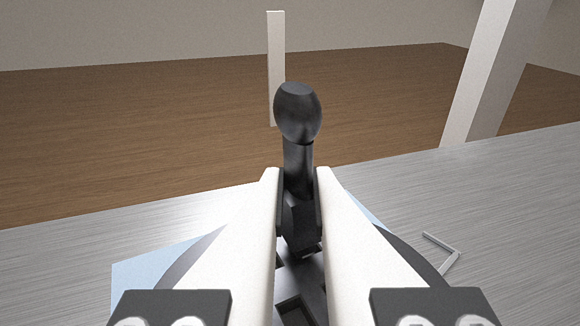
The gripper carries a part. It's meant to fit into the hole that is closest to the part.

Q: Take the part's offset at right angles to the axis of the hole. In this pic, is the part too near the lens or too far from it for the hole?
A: Too near
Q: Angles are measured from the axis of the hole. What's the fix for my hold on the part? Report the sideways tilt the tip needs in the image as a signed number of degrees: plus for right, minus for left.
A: -2°
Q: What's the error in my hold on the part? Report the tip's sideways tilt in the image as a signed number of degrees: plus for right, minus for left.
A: 2°
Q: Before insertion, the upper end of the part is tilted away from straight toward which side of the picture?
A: Left
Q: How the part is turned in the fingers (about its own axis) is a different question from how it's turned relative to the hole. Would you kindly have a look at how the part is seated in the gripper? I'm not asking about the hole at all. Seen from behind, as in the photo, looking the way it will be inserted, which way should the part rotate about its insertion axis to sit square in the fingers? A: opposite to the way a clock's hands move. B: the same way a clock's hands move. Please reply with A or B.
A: B
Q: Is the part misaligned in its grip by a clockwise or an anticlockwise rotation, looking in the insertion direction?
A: Anticlockwise
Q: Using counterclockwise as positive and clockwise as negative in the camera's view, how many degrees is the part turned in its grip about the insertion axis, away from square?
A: +26°
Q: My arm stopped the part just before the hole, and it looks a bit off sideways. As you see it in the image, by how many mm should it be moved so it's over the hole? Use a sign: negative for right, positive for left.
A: -2.0 mm
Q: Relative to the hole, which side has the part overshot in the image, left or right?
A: Left
